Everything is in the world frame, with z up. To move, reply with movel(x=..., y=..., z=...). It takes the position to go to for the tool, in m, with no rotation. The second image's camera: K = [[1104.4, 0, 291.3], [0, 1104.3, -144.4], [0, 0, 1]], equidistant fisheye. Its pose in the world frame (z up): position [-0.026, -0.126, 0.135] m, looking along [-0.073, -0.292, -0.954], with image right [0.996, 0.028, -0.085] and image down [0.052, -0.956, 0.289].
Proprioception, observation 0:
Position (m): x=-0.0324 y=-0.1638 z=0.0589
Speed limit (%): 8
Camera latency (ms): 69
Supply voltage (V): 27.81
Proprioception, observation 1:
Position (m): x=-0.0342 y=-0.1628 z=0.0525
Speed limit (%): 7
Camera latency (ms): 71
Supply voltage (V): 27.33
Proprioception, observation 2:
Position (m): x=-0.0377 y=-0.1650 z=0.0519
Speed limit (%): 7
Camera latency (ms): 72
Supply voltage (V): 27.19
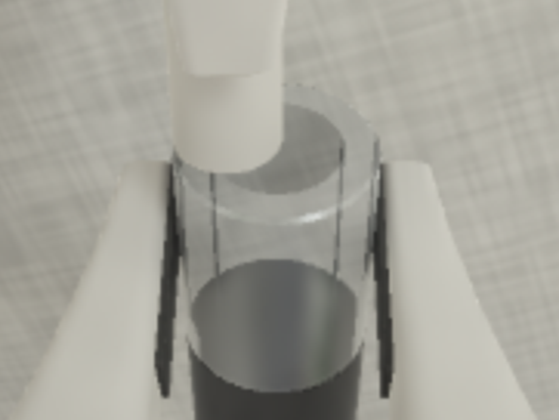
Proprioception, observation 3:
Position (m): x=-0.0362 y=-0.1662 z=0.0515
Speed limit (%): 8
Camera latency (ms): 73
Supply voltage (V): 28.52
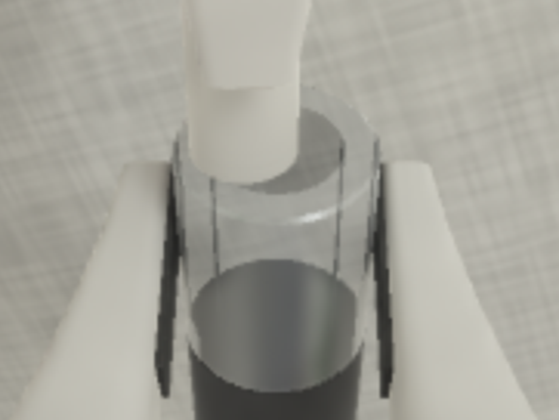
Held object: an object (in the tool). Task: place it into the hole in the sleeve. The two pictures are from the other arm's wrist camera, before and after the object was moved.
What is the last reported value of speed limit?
8%
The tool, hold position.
movel(x=-0.0362, y=-0.1662, z=0.0515)
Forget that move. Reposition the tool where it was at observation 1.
movel(x=-0.0342, y=-0.1628, z=0.0525)
